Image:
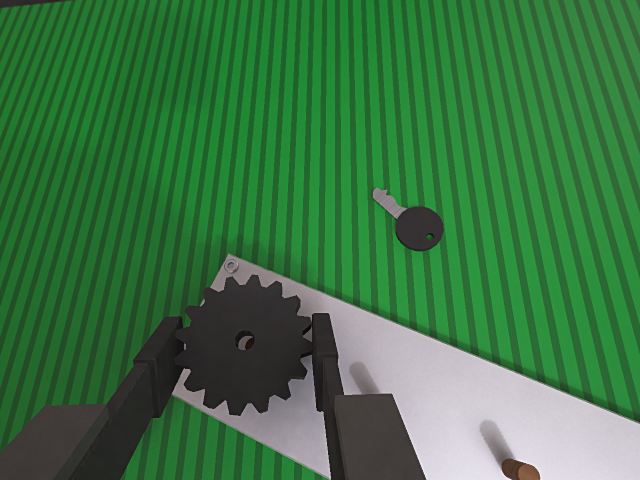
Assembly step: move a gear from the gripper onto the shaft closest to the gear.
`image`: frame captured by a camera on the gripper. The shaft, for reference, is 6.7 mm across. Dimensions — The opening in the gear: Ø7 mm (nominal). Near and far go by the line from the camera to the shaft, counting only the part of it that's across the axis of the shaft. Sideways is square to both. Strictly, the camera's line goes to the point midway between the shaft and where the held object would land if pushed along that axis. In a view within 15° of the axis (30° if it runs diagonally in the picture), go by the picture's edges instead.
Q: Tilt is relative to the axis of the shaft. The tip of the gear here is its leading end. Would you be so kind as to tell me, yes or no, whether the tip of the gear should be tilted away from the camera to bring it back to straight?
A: No
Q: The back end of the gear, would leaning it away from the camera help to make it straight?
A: Yes
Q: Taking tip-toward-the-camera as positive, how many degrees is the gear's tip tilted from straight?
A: -8 degrees
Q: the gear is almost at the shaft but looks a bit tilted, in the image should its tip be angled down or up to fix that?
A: its tip should be angled up.
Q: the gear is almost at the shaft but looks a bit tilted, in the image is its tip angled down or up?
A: its tip is angled down.
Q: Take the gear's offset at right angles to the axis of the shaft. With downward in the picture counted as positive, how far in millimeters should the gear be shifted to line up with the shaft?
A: -1 mm
